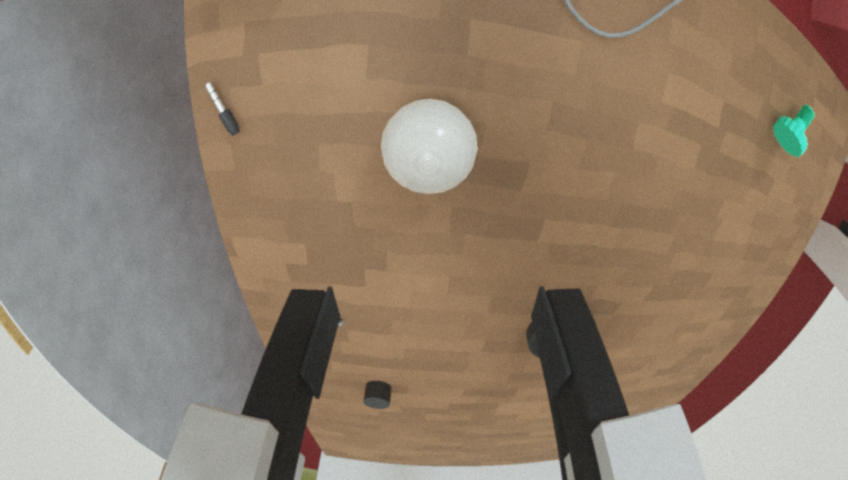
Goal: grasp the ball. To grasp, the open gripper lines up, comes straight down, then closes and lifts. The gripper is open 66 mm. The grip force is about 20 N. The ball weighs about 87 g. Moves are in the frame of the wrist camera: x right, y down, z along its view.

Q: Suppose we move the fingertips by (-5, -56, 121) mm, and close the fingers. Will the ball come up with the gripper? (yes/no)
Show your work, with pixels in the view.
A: Open fingertips: (375, 189) and (469, 188)
Their height above the table: 42 mm
Way in: clear.
The fingers overlap it by 16 mm from their tips.
They meet a corner or a slope.
That's too steep for friction to hold.
Answer: no
